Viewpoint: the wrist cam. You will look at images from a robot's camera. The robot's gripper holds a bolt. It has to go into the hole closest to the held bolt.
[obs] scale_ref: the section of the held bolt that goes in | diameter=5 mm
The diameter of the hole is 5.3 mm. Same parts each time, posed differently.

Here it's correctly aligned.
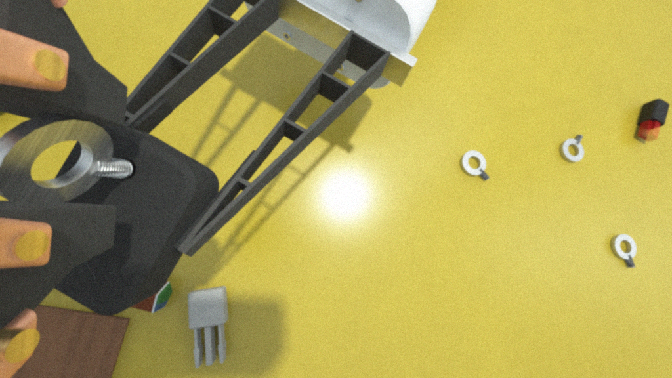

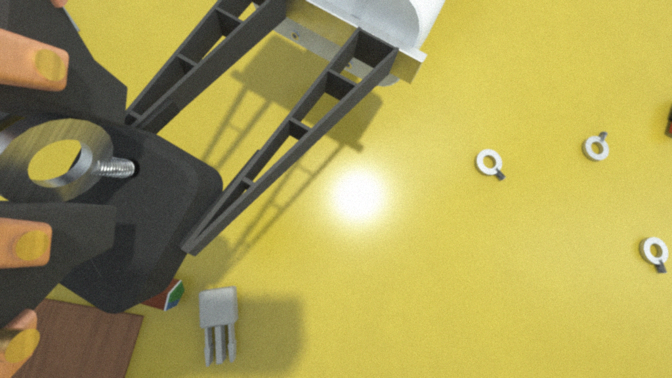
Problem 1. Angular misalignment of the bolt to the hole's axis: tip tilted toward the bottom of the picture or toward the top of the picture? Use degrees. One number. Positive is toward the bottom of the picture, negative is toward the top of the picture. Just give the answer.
0
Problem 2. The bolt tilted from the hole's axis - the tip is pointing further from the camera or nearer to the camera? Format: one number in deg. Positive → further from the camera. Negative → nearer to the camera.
0
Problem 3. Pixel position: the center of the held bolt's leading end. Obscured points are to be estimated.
[126, 168]
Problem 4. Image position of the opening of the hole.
[128, 168]
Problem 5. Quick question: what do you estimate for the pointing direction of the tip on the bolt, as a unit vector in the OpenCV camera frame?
[0.05, 0.03, 1.00]
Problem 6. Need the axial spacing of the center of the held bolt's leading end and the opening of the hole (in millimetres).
0.9

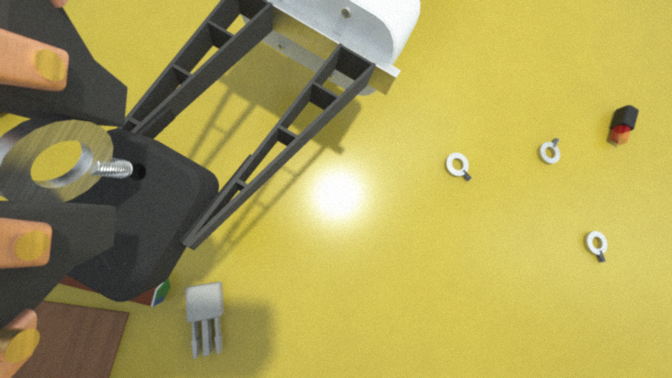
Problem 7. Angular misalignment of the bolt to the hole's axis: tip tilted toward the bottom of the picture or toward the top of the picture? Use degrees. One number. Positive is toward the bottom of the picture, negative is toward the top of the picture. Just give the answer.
0
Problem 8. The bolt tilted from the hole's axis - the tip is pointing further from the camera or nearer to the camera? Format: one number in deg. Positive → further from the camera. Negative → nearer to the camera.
-1
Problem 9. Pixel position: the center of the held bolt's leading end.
[124, 169]
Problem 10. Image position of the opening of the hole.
[136, 172]
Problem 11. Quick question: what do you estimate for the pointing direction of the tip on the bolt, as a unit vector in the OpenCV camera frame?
[0.00, 0.03, 1.00]
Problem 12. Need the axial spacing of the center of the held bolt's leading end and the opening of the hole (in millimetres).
9.9

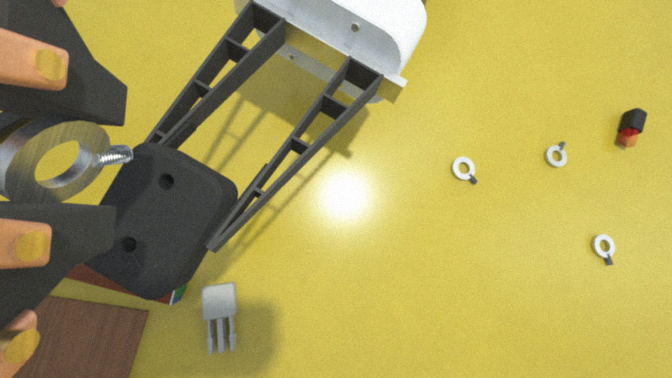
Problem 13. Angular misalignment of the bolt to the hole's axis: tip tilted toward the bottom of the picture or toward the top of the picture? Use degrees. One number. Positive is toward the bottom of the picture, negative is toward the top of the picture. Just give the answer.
-14
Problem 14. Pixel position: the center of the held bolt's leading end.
[124, 153]
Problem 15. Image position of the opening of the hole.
[165, 182]
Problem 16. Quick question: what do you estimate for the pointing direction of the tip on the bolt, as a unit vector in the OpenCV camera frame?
[0.02, -0.22, 0.98]
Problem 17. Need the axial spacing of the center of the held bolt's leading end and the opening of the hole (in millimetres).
18.2

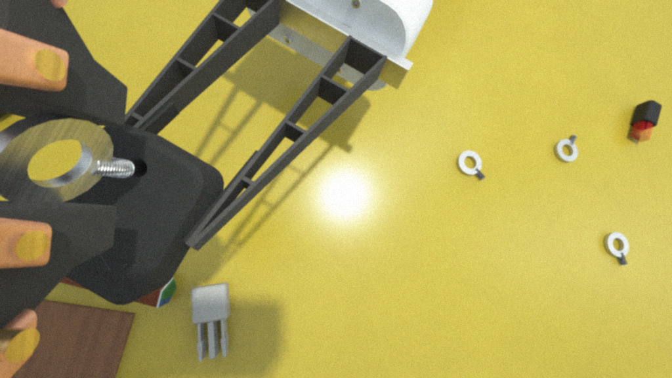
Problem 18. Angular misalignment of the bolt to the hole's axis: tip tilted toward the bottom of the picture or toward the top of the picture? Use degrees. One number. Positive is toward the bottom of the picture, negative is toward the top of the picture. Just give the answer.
0
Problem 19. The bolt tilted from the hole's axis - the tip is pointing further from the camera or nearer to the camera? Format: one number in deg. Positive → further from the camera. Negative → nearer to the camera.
-3
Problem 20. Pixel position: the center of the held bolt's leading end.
[126, 168]
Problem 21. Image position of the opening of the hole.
[136, 168]
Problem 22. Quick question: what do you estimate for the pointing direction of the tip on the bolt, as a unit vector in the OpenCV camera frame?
[0.05, 0.03, 1.00]
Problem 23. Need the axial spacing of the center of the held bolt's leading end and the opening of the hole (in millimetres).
5.6

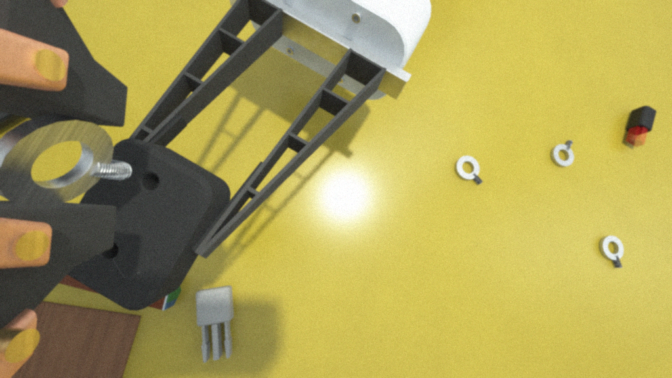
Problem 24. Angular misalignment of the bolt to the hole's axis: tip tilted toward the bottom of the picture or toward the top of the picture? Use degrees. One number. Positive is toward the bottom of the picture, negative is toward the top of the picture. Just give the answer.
+2
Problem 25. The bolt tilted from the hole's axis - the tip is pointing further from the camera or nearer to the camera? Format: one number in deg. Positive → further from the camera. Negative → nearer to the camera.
+1
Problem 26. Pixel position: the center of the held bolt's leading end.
[123, 171]
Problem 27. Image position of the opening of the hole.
[149, 181]
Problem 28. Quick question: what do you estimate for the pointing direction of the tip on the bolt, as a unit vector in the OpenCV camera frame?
[-0.02, 0.06, 1.00]
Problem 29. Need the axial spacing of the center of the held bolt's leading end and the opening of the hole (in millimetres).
10.3
